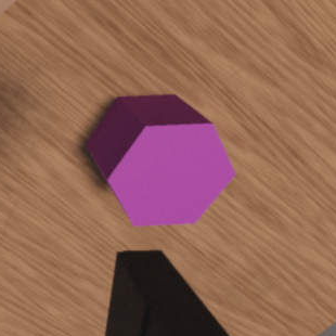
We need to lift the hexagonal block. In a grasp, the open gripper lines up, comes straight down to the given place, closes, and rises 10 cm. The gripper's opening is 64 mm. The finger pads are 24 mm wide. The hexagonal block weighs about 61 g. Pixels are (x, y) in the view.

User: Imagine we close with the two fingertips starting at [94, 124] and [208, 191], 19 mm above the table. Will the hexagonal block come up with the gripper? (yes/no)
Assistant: yes
